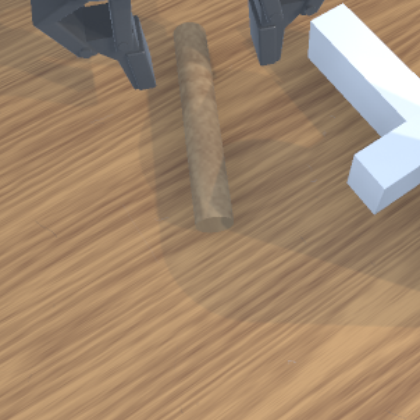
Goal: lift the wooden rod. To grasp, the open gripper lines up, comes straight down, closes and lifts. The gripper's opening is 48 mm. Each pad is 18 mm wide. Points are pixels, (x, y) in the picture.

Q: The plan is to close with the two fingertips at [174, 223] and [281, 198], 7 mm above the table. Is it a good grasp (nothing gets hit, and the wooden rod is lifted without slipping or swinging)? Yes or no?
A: Yes
